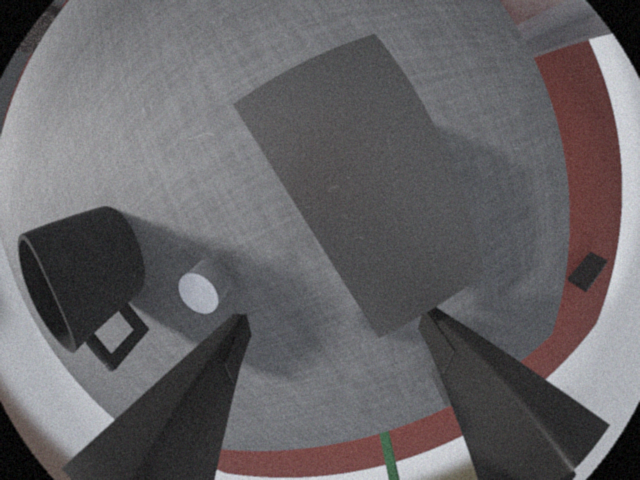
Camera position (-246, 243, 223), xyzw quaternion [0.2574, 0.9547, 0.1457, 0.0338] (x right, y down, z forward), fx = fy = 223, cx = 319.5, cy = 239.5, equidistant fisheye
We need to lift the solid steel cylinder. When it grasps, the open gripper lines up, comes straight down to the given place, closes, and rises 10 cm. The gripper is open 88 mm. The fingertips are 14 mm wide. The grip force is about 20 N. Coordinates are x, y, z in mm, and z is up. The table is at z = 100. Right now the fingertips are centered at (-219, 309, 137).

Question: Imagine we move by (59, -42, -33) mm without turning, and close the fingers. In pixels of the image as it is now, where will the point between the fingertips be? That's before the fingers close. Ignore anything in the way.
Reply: (219, 280)

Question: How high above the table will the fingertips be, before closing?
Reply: 5 mm

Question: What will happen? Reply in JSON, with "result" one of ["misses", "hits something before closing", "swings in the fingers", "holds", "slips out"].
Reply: {"result": "holds"}

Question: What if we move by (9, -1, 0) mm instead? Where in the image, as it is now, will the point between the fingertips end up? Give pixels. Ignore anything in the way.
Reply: (319, 331)
